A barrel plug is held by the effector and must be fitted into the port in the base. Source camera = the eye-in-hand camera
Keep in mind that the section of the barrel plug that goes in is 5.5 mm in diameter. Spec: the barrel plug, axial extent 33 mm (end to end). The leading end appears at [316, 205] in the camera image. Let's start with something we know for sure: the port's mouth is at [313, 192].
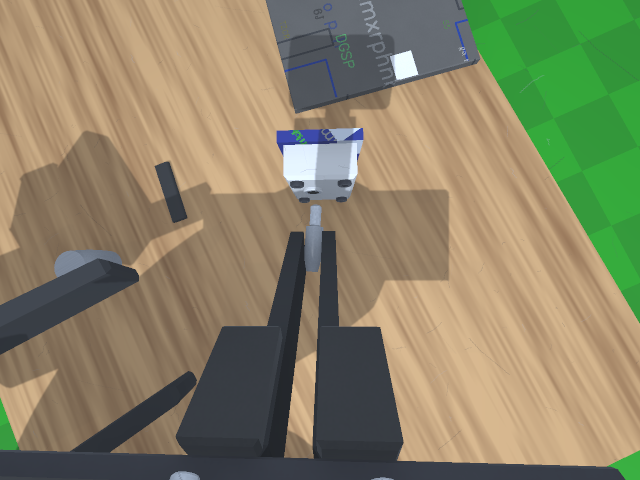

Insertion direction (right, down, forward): [-0.01, -1.00, 0.06]
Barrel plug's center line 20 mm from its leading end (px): [313, 245]
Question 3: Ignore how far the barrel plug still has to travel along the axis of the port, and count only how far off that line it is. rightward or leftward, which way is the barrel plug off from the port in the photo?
rightward
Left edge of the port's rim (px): [307, 192]
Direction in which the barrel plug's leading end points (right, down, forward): [0.06, -1.00, 0.07]
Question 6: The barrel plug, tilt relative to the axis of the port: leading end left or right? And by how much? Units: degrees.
4° right
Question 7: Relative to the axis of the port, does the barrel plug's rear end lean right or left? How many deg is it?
4° left
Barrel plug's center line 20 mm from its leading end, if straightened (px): [316, 245]
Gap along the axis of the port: 8 mm
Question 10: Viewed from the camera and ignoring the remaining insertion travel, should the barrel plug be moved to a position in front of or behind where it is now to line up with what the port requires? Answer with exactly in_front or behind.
behind
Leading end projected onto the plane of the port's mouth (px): [316, 189]
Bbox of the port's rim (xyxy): [307, 191, 319, 194]
